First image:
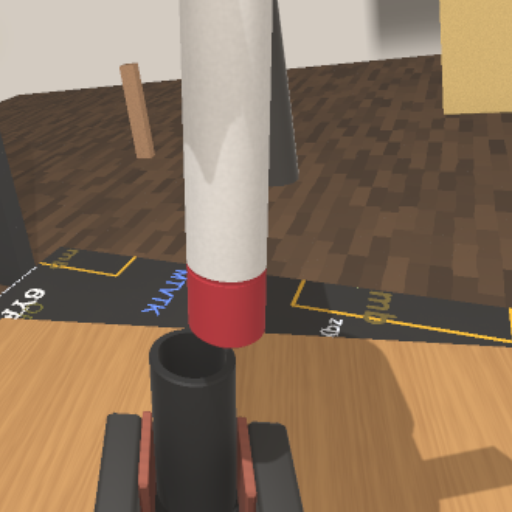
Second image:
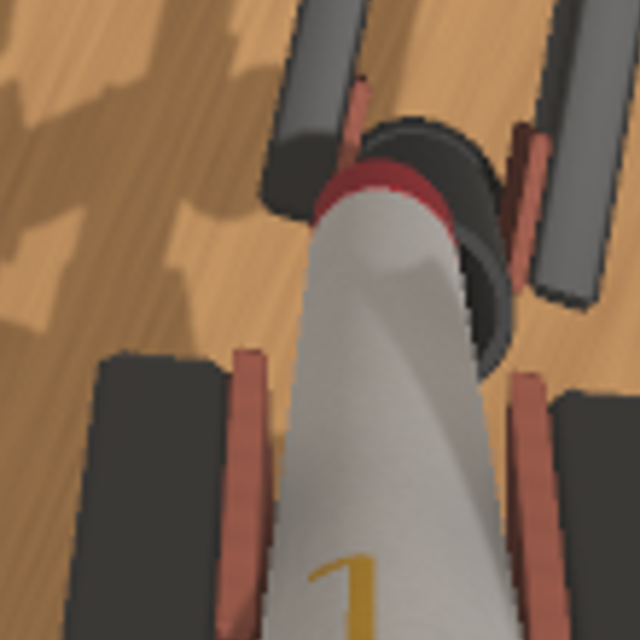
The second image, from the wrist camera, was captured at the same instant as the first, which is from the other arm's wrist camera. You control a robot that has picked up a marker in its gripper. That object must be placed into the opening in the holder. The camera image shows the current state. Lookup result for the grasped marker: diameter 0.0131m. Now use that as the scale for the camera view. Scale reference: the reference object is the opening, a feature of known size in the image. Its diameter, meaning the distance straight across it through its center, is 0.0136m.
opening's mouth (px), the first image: (191, 354)
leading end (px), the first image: (226, 327)
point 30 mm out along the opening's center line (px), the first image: (187, 216)
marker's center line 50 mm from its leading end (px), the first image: (225, 42)
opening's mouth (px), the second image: (426, 303)
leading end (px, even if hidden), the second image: (382, 232)
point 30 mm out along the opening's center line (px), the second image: (436, 415)
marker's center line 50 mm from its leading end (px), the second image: (386, 410)
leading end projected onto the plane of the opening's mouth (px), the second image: (382, 198)
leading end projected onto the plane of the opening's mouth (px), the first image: (226, 385)
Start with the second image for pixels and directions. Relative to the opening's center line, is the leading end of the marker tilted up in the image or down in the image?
down
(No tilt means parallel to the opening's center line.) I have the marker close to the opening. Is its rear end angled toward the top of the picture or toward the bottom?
Top
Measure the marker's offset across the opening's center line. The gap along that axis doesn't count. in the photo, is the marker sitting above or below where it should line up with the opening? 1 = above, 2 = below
1
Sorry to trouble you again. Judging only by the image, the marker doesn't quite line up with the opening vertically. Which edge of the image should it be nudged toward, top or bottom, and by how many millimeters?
Bottom, 10 mm
